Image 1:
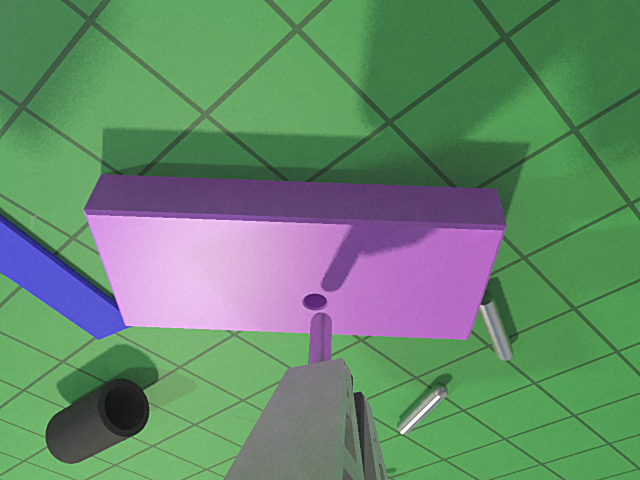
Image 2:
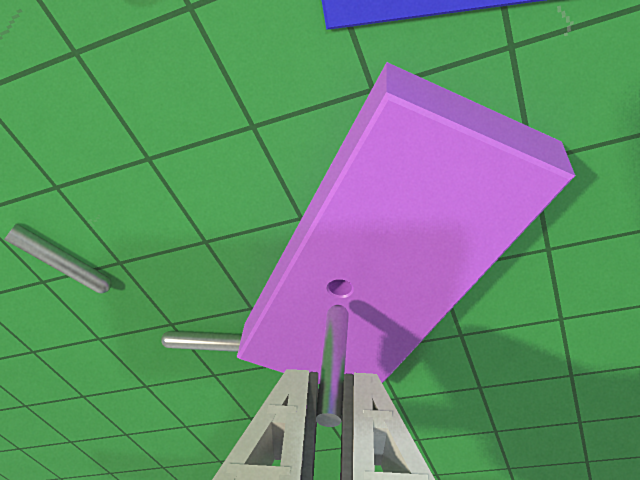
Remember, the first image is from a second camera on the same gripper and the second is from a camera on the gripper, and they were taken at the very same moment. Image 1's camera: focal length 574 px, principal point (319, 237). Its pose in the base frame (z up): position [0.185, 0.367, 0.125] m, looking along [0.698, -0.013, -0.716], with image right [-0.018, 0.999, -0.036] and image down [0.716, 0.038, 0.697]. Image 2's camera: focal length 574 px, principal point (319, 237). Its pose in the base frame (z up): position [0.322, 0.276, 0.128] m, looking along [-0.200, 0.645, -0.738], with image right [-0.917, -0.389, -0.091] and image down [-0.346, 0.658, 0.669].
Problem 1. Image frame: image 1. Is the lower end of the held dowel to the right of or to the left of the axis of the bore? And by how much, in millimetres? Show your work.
Tip at (321, 314), bore at (315, 302)
Gap along the axis ≈ 4.0 mm
Pushed straight in, it lands at (322, 300)
Its miss has a component of 6.9 px to the right
Scale that way ≈ 4.34 px/mm
Offset = 6.9 / 4.34 = 1.6 mm
Answer: 1.6 mm right
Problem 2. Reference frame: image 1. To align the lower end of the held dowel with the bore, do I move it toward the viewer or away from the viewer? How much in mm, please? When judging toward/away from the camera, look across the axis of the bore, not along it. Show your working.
Image 1: tip at (321, 314), bore at (315, 302)
Image 2: tip at (338, 307), bore at (340, 288)
Let g be the gap along the axis, d the offset away from image 1's camera, and s the offset to the right in image 1
s ≈ 1.6 mm
In image 1 it looks 2.7 mm out along the axis: 0.77 g + 0.63 d = 2.7
In image 2 it looks 0.0 mm across the axis (right is positive): -0.93 d - 0.37 s = 0.0
Solving: g = 4.0 mm, d = -0.6 mm
Answer: 0.6 mm away
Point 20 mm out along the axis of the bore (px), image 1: (311, 377)
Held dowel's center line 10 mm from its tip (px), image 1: (320, 352)
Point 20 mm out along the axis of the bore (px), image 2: (333, 362)
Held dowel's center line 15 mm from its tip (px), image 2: (333, 363)
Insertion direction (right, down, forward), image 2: [0.09, -0.67, 0.74]
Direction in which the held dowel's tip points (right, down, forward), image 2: [0.09, -0.67, 0.74]
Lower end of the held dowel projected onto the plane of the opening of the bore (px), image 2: (339, 293)
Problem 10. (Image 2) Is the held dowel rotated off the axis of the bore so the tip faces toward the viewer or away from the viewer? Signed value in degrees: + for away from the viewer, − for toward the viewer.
0
